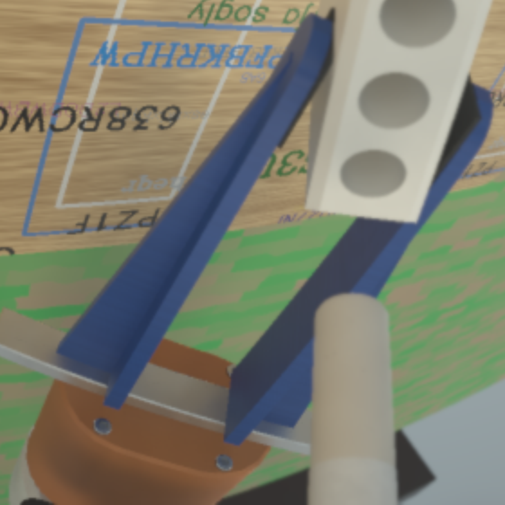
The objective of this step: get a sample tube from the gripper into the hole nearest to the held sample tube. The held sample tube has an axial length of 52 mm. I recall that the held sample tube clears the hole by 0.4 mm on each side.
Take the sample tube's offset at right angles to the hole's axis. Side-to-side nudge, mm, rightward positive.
3.8 mm
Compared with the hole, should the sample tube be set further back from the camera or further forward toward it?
Further forward
